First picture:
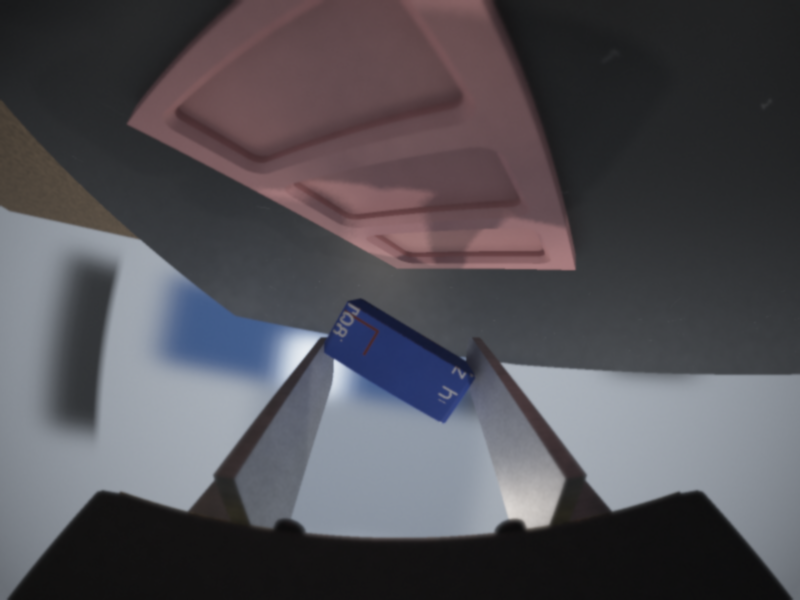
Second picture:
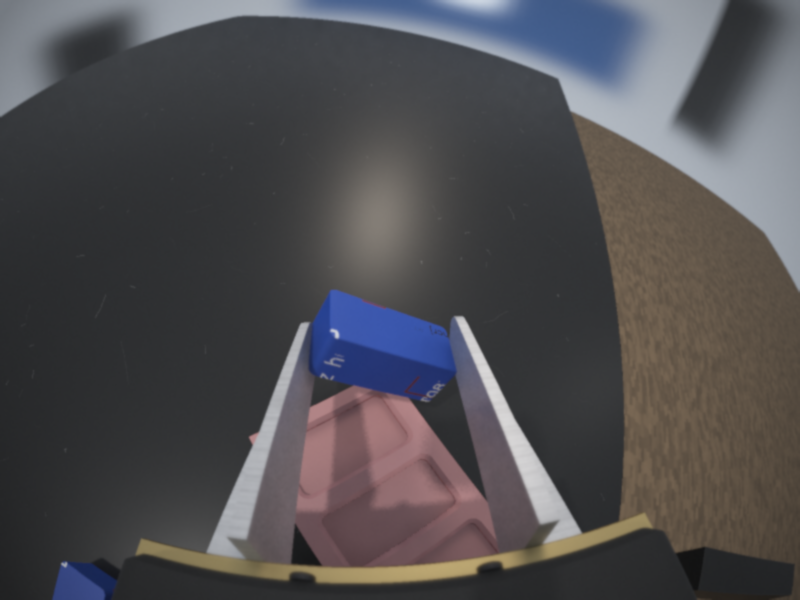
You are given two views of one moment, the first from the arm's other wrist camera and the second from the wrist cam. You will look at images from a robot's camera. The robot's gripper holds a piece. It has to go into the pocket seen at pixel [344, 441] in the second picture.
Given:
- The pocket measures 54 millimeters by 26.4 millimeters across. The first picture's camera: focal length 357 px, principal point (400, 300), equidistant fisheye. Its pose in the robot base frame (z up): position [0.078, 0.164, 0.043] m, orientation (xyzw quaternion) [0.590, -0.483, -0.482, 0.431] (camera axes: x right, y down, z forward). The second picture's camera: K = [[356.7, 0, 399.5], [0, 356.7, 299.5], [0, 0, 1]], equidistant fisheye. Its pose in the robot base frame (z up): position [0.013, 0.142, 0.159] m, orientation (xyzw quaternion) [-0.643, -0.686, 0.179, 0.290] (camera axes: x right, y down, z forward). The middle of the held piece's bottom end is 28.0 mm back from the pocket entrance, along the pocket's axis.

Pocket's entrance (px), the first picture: (458, 249)
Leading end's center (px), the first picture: (413, 335)
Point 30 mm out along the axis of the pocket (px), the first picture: (446, 340)
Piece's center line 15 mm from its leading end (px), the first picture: (393, 367)
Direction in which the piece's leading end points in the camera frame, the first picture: [0.51, -0.86, -0.09]
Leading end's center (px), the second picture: (371, 365)
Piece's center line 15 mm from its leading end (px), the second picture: (389, 341)
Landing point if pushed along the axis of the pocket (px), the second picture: (365, 393)
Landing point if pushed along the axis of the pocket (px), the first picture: (424, 263)
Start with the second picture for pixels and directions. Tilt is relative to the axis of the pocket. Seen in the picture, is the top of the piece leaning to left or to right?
right
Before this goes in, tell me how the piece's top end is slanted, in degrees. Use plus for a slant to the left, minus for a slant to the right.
-19°
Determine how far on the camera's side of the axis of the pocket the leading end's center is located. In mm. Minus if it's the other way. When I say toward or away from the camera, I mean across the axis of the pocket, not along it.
-24.9
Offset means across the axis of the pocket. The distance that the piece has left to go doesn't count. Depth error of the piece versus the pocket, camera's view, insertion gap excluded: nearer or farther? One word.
farther
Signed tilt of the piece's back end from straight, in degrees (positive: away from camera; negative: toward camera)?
+18°
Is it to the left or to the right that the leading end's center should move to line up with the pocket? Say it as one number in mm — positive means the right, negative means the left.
-5.5
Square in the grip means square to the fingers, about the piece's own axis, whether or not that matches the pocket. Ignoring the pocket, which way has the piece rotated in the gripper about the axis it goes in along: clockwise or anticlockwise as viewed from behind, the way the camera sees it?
anticlockwise
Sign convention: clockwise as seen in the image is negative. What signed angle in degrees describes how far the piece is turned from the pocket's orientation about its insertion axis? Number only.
-30
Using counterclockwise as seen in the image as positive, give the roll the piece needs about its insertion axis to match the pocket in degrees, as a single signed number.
30
